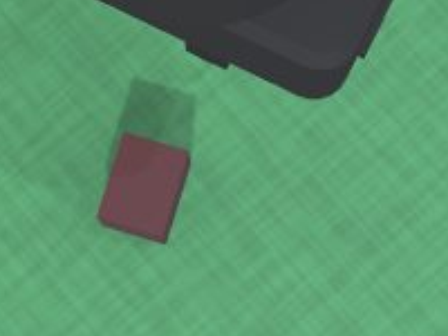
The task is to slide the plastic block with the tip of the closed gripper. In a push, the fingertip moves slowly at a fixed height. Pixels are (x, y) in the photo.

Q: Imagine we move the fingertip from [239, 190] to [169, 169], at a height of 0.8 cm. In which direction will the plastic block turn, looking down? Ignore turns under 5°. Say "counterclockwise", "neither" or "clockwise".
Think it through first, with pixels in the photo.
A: In the photo, it goes mostly left.
The center of mass is at [145, 189].
The push's line passes above the center of mass.
Pushing left, above the center of mass, turns it counterclockwise.
Answer: counterclockwise
